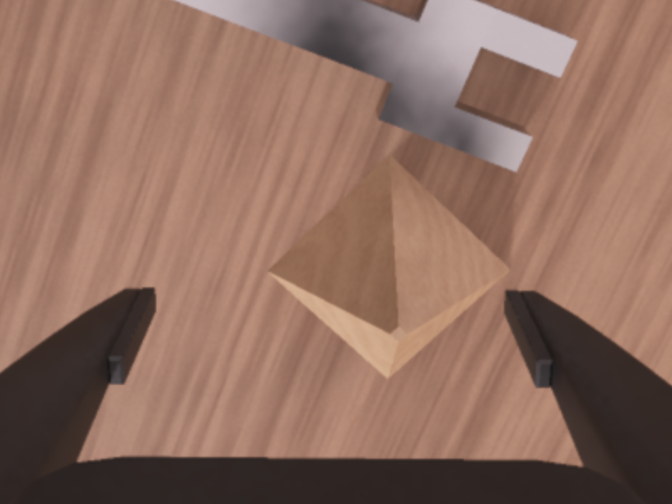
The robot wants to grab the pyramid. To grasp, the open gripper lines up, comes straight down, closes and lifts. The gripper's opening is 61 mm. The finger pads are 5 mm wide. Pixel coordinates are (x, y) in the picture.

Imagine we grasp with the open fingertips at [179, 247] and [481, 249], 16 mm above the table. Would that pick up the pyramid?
No.
